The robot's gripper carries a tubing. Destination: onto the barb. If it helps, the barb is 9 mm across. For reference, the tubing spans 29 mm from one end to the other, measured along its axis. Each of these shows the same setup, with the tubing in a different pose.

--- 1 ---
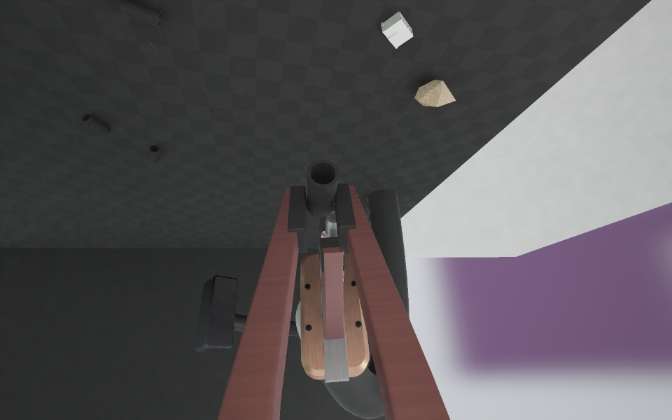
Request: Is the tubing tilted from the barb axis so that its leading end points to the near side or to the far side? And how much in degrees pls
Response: Far side, 11°

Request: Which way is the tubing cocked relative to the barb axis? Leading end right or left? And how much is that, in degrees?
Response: Left, 4°

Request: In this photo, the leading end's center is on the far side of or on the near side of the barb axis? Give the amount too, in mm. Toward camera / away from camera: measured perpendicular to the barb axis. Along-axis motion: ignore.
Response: Near side, 2 mm
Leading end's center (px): (319, 205)
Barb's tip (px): (333, 217)

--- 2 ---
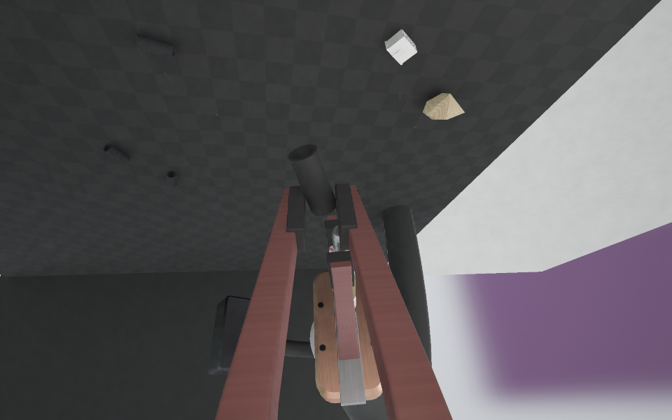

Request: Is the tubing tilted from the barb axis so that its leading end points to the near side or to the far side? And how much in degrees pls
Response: Near side, 14°

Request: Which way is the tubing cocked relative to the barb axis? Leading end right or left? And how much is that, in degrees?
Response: Right, 12°

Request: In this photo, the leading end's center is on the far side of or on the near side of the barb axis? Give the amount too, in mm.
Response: Far side, 2 mm
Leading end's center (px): (324, 207)
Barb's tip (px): (340, 230)

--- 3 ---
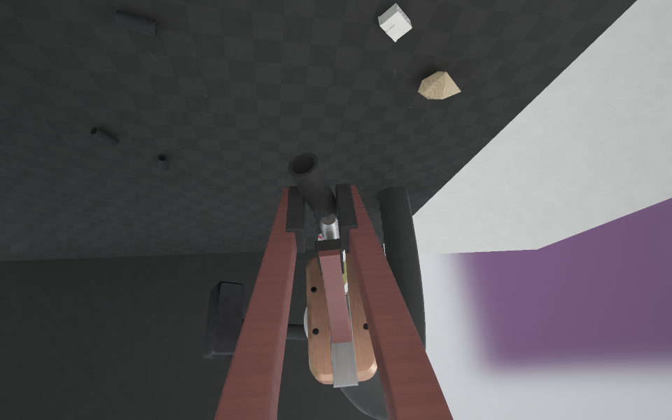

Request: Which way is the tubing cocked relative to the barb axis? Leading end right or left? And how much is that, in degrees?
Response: Right, 12°

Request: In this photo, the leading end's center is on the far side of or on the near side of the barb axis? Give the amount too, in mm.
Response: Far side, 1 mm
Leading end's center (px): (324, 206)
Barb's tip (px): (328, 218)

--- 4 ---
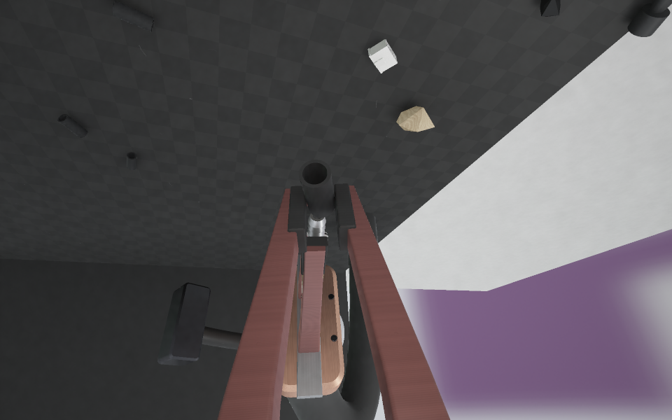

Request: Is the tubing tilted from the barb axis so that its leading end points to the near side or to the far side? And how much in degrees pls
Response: Far side, 16°

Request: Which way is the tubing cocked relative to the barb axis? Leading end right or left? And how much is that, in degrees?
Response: Right, 7°

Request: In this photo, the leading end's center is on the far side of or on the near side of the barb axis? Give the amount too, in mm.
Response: Near side, 4 mm
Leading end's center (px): (321, 205)
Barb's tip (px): (317, 215)

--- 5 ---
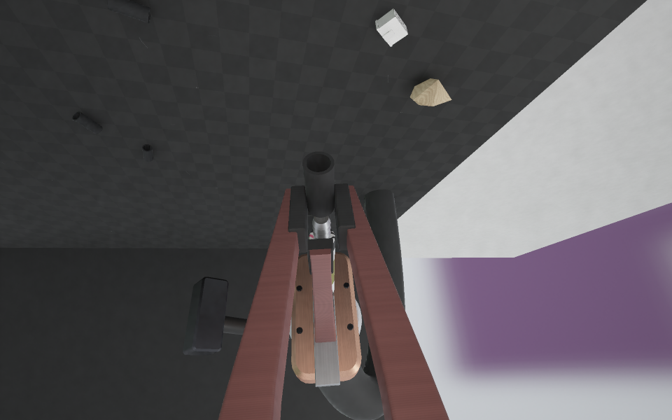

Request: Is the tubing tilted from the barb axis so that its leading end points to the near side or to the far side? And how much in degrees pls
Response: 0°

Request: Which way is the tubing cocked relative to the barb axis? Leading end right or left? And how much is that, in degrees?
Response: 0°

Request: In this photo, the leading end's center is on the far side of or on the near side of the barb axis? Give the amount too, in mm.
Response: 0 mm
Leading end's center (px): (320, 206)
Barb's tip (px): (321, 217)
